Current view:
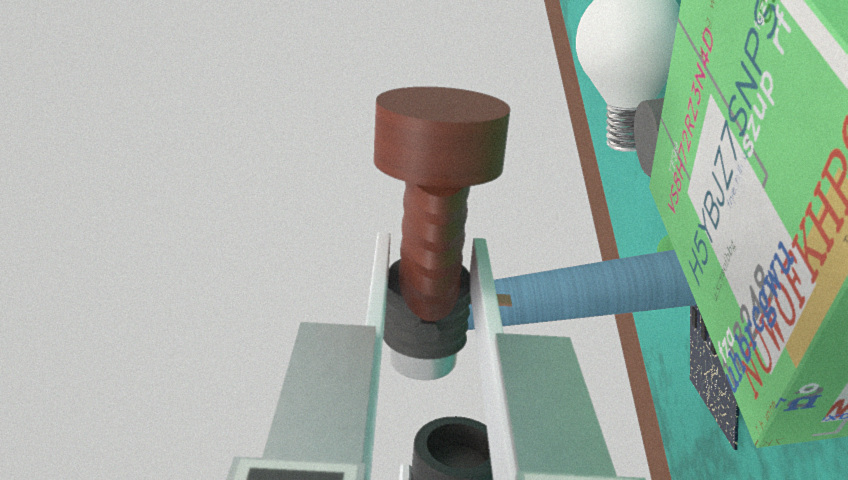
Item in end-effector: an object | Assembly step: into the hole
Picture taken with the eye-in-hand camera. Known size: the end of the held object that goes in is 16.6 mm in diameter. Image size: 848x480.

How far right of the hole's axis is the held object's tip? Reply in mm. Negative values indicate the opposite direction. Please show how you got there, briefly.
Leading end at (422, 360), hole at (459, 445)
Gap along the axis ≈ 26.6 mm
Pushed straight in, it lands at (415, 445)
Its miss has a component of 43.1 px left
Scale that way ≈ 3.85 px/mm
Offset = 43.1 / 3.85 = 11.2 mm
=> -11.2
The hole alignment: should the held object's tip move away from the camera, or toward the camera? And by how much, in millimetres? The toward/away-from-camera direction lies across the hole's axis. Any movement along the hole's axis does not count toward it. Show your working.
Leading end at (422, 360), hole at (459, 445)
Gap along the axis ≈ 26.6 mm
Pushed straight in, it lands at (415, 445)
Its miss has a component of 5.4 px toward the camera
Scale that way ≈ 2.64 px/mm
Offset = 5.4 / 2.64 = 2.0 mm
=> Away, 2.0 mm
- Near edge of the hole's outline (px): (457, 468)
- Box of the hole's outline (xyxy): [426, 423, 491, 468]
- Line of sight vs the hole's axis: 49°
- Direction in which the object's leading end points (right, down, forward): [-0.06, 0.90, 0.43]
